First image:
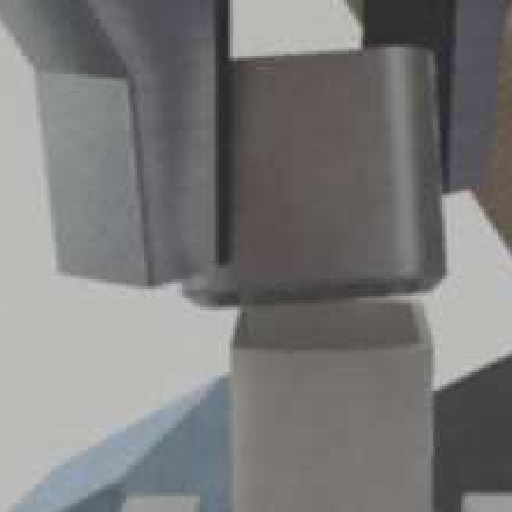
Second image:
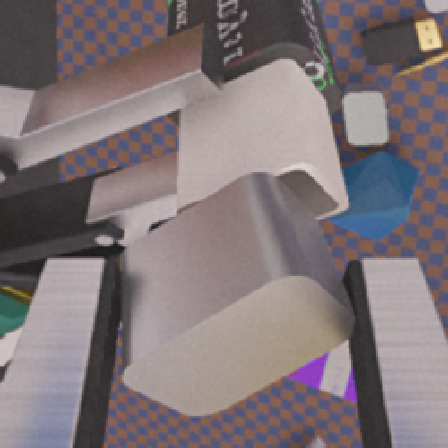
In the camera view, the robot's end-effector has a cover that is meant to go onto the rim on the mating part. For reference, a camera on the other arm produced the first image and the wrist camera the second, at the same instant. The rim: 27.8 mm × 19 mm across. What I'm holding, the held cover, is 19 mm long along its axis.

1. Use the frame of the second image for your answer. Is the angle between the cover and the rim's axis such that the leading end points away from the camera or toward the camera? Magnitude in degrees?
10° away
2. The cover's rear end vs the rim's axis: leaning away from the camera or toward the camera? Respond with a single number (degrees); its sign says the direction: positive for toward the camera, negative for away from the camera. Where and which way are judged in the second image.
10
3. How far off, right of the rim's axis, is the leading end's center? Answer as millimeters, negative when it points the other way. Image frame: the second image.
-8
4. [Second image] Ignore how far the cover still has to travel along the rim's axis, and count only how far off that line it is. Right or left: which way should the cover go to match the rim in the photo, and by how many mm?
Right, 8 mm
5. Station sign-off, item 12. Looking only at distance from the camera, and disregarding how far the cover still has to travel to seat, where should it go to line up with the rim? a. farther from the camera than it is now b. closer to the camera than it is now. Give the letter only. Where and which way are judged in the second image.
b
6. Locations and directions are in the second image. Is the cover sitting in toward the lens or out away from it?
out
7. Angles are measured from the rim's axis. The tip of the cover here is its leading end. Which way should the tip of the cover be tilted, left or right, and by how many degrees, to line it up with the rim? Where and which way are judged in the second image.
Right, 9 degrees
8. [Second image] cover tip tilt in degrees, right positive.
-9
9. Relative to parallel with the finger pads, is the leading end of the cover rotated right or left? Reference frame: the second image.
left
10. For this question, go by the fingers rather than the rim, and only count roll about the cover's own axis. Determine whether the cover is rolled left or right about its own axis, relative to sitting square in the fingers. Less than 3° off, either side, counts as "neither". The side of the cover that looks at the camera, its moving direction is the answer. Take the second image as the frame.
left
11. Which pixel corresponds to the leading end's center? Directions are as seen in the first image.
(315, 294)
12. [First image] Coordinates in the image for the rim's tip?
(331, 322)
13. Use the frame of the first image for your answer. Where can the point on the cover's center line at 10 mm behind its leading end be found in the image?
(307, 187)
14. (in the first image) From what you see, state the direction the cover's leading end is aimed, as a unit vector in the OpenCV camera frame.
[0.07, 0.99, 0.07]
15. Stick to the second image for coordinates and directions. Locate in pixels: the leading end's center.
(221, 241)
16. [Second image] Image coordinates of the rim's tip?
(262, 209)
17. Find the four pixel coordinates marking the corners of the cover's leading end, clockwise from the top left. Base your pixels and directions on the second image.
(107, 257), (262, 160), (326, 226), (186, 309)
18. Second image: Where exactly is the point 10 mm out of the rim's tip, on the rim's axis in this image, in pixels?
(268, 264)
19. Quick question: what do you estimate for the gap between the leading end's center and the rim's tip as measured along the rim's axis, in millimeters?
4
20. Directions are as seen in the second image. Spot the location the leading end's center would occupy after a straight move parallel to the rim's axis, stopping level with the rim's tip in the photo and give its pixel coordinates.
(220, 219)
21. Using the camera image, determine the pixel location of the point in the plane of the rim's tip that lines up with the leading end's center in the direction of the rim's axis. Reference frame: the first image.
(315, 338)
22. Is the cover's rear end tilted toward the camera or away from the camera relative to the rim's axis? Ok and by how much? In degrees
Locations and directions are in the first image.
13° away
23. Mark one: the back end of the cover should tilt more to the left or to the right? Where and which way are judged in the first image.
right
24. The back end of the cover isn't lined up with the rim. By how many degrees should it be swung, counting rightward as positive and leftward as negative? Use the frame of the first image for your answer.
+4°
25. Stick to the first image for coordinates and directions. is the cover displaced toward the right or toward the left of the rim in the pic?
toward the left
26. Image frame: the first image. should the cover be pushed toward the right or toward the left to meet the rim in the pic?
toward the right
